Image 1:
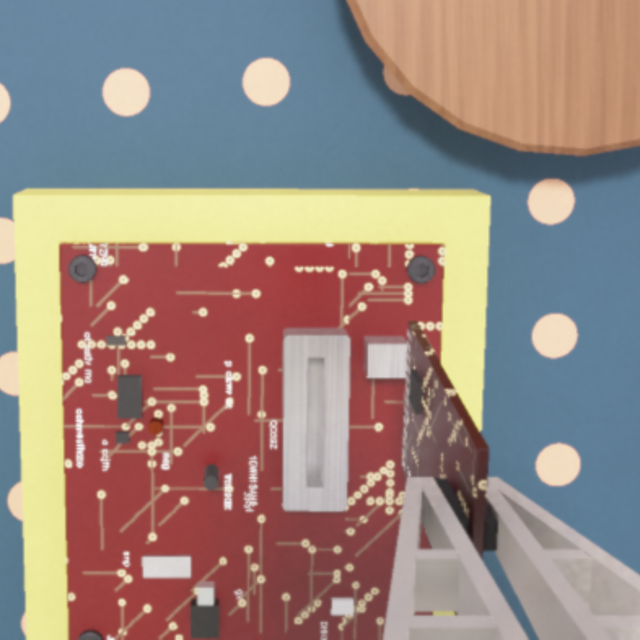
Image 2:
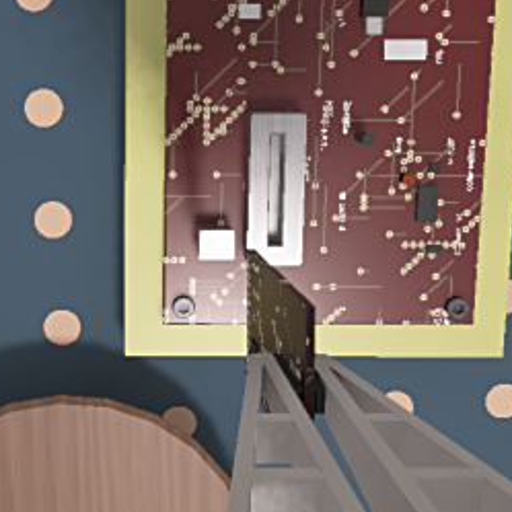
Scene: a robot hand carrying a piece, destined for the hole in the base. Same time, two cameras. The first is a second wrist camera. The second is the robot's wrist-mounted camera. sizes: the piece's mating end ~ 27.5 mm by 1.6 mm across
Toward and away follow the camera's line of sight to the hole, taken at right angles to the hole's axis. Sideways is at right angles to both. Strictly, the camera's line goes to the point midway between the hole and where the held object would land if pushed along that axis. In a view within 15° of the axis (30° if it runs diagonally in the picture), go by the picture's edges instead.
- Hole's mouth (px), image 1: x=316, y=424
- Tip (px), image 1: x=409, y=394
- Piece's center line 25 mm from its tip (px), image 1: x=435, y=454
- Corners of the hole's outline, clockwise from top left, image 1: x=308, y=359, x=325, y=359, x=323, y=488, x=307, y=488
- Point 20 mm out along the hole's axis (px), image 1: x=323, y=456
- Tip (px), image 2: x=250, y=311
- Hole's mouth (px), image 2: x=276, y=190
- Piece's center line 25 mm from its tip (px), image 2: x=273, y=344
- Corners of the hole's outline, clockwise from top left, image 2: x=271, y=134, x=285, y=134, x=281, y=245, x=268, y=245
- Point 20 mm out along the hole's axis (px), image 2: x=293, y=206
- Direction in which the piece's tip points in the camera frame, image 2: [0.00, -0.07, 1.00]
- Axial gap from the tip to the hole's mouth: 40.7 mm
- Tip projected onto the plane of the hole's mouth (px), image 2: x=224, y=261
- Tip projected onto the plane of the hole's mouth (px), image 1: x=377, y=339
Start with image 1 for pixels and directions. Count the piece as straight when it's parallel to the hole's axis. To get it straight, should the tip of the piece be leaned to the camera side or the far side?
Lean it 4.3° to the far side.
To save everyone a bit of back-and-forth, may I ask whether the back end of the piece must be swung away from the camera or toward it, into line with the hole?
Toward
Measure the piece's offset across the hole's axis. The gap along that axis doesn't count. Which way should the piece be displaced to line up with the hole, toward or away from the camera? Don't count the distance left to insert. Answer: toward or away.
away
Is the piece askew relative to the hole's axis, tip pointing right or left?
Right
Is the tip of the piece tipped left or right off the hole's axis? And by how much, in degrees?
1.8° right
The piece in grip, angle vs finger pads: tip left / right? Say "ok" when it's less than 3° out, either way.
ok
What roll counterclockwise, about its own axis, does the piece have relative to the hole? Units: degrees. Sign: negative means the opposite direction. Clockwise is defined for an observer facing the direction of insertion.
0.1
